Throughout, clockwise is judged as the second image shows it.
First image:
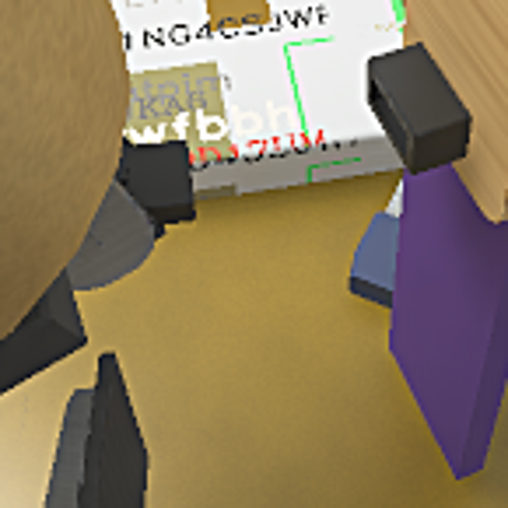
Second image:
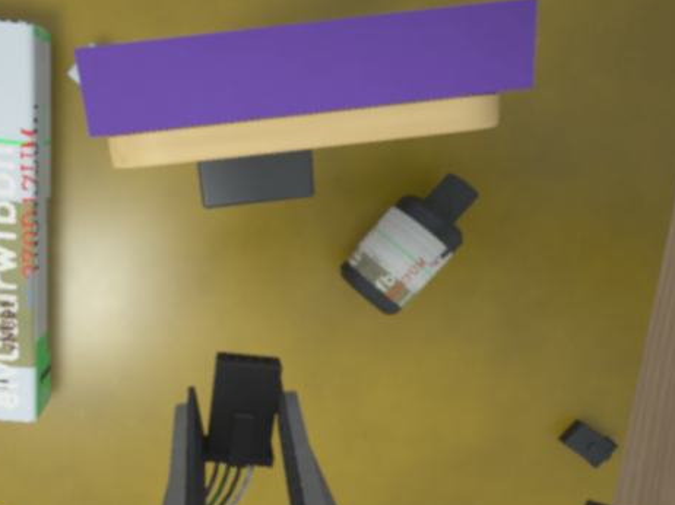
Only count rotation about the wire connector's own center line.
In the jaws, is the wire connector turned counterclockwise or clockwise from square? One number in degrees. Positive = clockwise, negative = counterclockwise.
0
